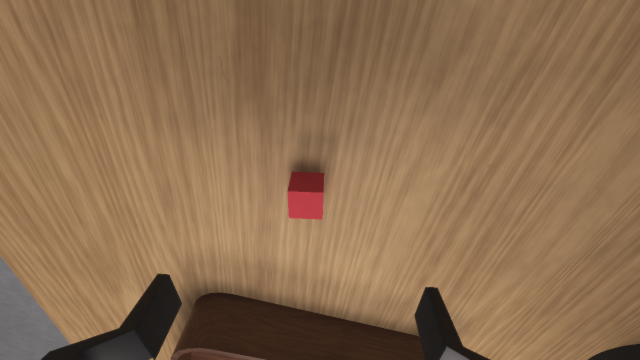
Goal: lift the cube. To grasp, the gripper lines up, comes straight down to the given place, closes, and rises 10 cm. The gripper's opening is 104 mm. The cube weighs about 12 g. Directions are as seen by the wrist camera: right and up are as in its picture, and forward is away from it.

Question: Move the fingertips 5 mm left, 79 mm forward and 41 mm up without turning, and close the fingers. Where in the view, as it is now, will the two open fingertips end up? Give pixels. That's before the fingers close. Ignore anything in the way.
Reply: (226, 188) and (373, 194)

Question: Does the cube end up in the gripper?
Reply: Yes.

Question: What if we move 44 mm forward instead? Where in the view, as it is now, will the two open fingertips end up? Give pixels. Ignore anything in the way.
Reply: (214, 260) and (392, 269)

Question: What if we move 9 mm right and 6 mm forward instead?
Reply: (201, 284) and (434, 296)

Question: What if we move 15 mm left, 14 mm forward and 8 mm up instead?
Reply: (160, 260) and (377, 271)

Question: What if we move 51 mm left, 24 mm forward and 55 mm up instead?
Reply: (100, 165) and (302, 174)
